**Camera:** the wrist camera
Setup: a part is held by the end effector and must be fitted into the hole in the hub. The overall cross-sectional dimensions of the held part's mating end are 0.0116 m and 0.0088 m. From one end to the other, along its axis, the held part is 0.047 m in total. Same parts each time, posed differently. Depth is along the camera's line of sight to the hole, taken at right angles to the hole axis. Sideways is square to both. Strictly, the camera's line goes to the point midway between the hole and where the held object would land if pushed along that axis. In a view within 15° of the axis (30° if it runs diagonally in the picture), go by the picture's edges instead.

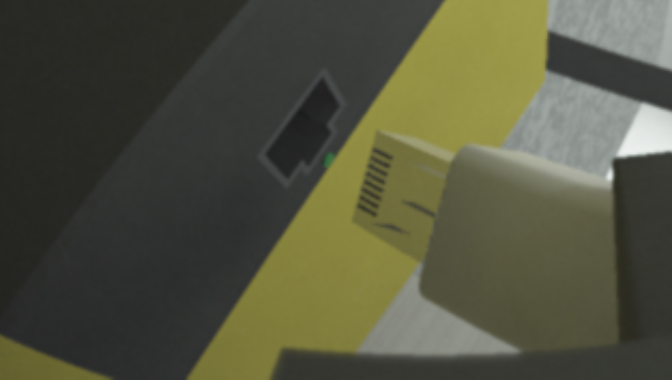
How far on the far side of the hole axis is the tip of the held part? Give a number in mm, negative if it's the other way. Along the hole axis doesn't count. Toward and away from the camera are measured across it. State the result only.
3.2
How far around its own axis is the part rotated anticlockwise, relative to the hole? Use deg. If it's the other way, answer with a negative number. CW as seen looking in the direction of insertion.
28.5

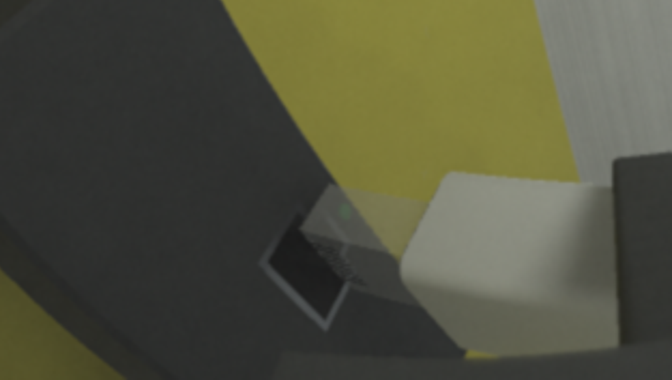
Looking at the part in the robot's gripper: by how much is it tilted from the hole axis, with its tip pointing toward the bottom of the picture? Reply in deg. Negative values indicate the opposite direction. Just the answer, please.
-3.2
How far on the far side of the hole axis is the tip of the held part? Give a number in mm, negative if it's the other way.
0.5
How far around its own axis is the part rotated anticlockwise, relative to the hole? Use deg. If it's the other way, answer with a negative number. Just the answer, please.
0.3
